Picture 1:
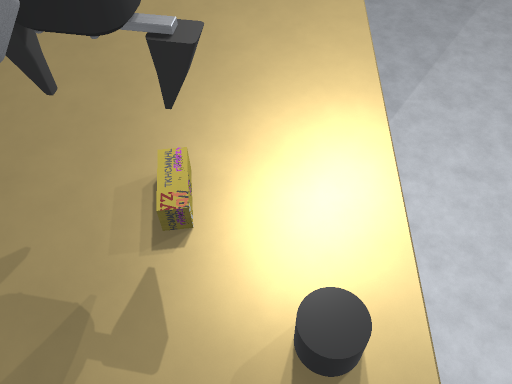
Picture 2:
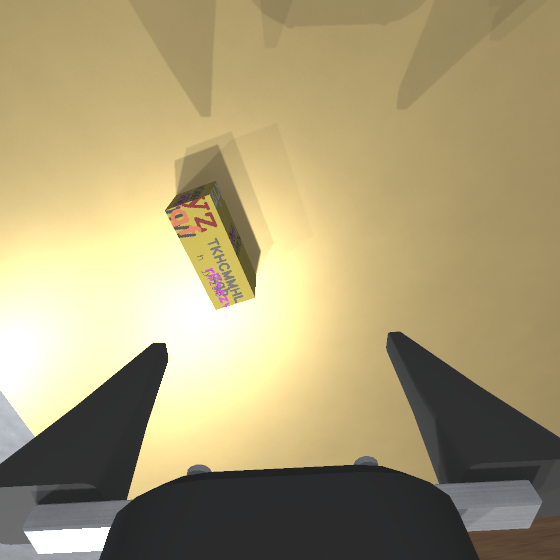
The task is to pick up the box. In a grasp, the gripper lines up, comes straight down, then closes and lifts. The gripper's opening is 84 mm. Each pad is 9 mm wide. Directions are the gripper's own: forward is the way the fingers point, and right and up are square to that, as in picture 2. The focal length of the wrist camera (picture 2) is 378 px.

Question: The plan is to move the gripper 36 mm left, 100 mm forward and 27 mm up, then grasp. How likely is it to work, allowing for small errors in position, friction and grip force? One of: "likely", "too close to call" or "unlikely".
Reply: likely

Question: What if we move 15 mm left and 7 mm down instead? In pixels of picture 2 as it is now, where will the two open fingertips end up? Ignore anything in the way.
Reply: [130, 366] and [345, 356]

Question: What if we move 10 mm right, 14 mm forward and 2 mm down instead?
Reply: [199, 332] and [400, 323]

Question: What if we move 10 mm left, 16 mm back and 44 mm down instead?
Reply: [151, 463] and [361, 453]

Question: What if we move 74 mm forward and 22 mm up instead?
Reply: [192, 225] and [351, 219]
